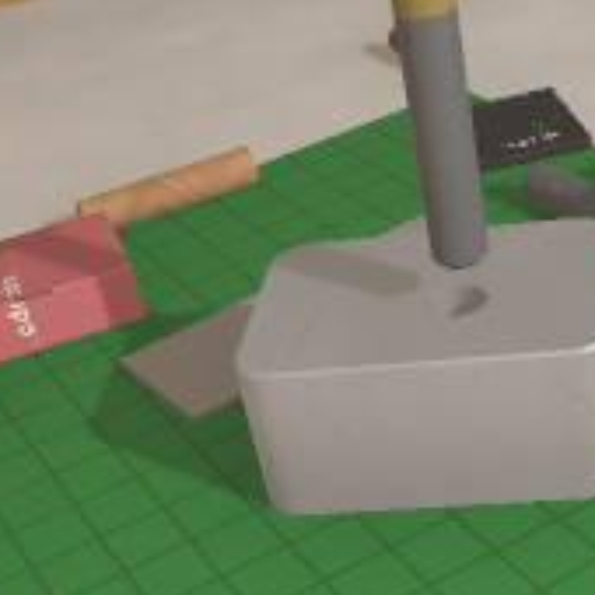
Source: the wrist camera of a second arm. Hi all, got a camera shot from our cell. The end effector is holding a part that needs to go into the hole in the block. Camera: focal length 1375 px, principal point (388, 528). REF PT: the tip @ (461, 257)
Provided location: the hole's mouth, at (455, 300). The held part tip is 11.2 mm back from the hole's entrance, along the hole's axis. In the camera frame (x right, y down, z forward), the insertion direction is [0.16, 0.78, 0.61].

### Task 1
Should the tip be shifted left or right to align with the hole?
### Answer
left
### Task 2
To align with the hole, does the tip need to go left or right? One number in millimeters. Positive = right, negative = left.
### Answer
-2.5
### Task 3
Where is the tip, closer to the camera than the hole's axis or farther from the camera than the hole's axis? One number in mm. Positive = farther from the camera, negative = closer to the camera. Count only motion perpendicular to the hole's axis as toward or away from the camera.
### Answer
-1.9
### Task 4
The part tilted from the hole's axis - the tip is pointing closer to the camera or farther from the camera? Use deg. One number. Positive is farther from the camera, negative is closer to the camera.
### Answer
-0.1
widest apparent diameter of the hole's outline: 64 px
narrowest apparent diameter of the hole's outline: 31 px
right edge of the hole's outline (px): (487, 295)
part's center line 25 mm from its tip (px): (445, 150)
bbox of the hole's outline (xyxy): [424, 284, 487, 317]
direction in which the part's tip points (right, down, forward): [0.16, 0.78, 0.61]
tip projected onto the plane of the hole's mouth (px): (467, 302)
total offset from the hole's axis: 3.1 mm
